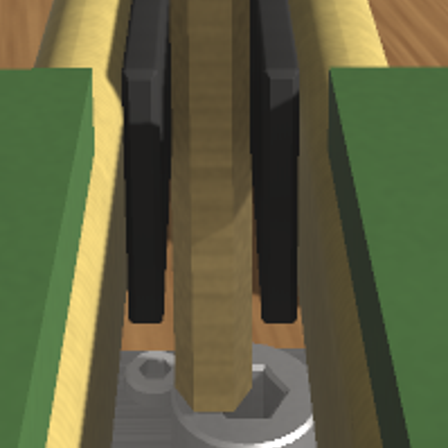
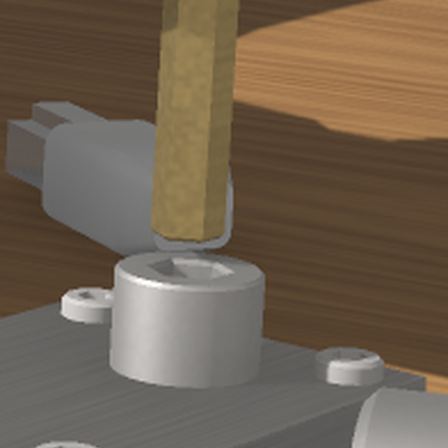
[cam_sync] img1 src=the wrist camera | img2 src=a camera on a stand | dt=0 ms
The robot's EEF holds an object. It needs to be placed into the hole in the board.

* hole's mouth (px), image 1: (245, 390)
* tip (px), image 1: (213, 391)
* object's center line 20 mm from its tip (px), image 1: (211, 196)
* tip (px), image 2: (187, 235)
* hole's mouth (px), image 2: (190, 268)
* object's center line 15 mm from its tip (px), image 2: (196, 82)
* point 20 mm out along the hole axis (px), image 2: (202, 61)
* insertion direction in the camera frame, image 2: [-0.06, 0.98, 0.19]
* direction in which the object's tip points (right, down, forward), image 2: [-0.06, 0.98, 0.19]
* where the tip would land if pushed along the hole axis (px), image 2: (185, 258)
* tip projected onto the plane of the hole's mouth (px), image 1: (213, 411)
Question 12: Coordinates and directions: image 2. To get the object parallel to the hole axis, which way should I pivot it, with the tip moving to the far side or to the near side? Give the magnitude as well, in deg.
0 degrees
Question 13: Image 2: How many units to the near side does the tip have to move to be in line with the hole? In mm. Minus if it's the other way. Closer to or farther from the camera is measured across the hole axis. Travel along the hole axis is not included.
4
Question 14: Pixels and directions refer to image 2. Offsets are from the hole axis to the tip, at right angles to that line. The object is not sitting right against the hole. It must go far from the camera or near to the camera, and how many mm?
Near to the camera, by 4 mm.
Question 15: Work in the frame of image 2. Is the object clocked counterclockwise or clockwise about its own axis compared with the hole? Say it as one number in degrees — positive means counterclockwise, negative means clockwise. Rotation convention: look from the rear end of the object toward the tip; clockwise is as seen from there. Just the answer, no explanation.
-1
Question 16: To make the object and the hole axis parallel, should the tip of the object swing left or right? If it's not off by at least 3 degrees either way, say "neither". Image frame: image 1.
neither
